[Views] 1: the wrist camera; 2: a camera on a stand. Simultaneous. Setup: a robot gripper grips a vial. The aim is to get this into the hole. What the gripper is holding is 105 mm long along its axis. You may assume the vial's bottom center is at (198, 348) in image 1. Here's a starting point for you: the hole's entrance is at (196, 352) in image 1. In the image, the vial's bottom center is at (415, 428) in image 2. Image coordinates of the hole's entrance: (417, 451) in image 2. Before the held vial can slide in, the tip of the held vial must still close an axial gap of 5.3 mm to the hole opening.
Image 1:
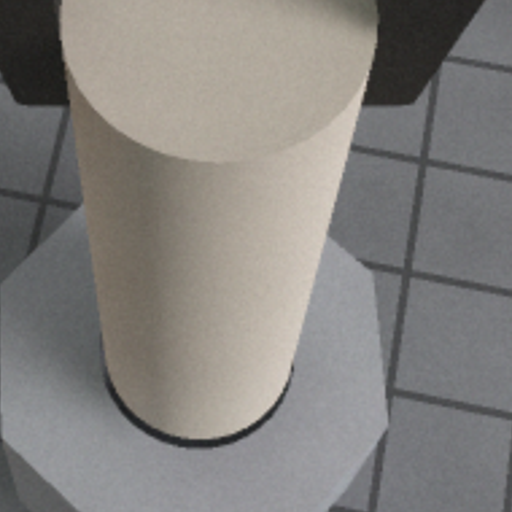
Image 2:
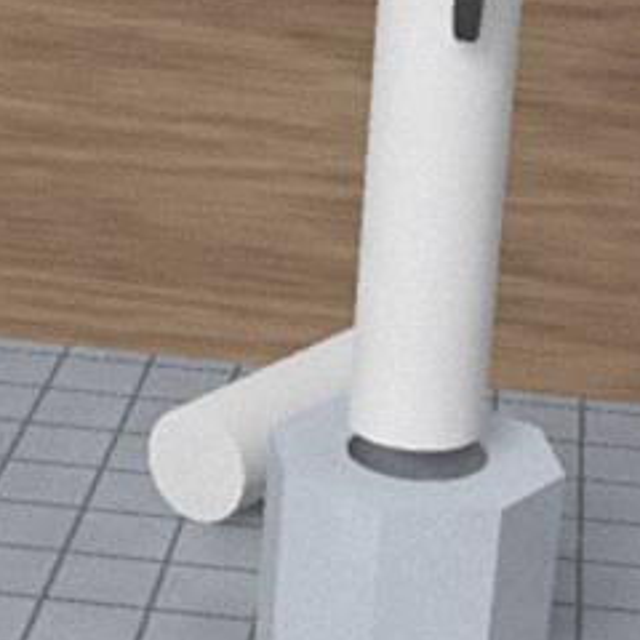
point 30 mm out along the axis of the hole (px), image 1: (207, 290)
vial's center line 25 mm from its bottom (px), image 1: (201, 297)
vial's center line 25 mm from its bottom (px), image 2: (424, 317)
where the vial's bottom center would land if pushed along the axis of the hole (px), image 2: (413, 451)
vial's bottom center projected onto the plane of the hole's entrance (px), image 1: (196, 358)
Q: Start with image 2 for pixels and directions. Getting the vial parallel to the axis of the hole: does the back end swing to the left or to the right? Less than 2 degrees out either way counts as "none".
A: none
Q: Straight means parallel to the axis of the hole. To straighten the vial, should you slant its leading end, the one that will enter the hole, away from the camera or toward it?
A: away
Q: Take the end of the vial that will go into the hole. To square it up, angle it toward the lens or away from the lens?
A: Away from the lens
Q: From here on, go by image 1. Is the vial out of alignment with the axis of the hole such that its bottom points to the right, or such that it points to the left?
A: right
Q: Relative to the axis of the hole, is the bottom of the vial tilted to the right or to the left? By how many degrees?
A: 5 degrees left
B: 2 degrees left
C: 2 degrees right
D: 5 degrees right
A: C
